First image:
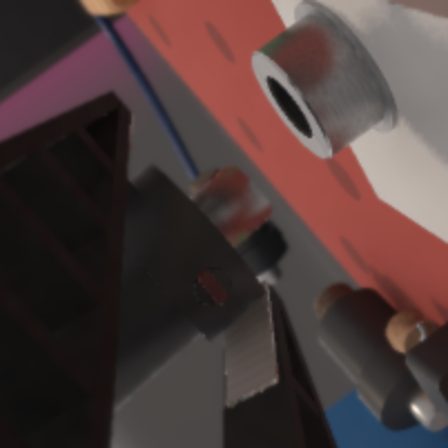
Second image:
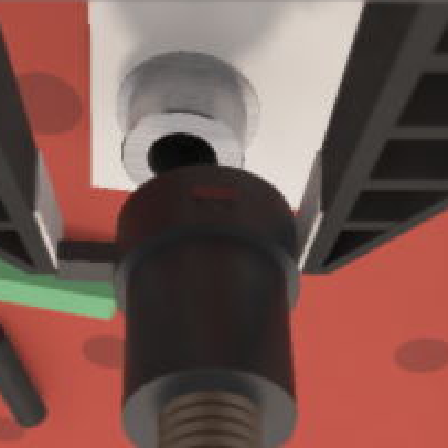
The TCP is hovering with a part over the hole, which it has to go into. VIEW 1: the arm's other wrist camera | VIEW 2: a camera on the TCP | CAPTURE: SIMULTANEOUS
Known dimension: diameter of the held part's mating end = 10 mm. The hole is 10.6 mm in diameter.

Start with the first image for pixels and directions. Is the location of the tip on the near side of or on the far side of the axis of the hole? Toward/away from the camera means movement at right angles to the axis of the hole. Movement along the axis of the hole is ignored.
near side
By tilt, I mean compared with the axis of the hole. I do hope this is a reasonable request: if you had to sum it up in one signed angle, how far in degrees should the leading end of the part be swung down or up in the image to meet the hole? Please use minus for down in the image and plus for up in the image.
-6°
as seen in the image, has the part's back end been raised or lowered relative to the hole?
it's been lowered.
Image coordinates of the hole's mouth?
x=289, y=107
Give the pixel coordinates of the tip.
x=252, y=187
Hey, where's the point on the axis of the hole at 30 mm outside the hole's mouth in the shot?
x=130, y=222
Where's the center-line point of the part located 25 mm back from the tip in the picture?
x=125, y=300
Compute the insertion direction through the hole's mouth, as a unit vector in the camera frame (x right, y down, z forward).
[0.81, -0.59, 0.06]
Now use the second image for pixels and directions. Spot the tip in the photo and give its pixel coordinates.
x=204, y=190
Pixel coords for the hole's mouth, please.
x=182, y=160
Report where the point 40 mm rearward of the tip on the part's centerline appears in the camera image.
x=209, y=411
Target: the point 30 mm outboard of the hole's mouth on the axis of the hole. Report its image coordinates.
x=165, y=308
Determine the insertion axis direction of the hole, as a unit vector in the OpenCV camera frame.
[0.08, -0.86, 0.50]
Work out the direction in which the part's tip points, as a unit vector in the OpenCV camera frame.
[0.00, -0.84, 0.54]
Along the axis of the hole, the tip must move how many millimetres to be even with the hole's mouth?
12.4 mm
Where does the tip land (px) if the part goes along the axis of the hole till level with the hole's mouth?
x=210, y=131
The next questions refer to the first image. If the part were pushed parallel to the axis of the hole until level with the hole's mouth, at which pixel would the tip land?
x=319, y=138
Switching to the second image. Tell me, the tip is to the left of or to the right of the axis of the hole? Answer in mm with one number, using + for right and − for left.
3.9
